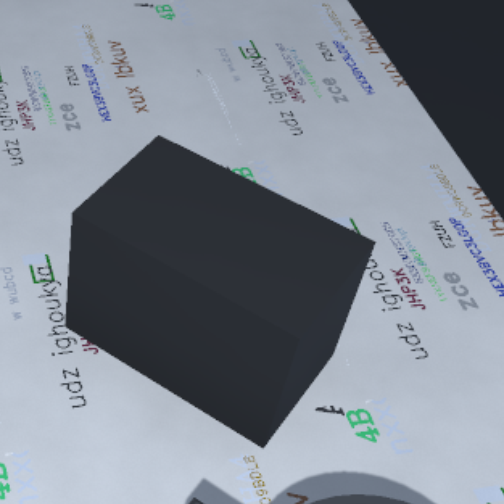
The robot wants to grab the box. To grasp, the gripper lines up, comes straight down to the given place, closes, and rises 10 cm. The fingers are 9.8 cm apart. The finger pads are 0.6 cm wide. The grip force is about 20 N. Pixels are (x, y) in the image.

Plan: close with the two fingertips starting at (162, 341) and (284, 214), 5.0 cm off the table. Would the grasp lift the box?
Yes.
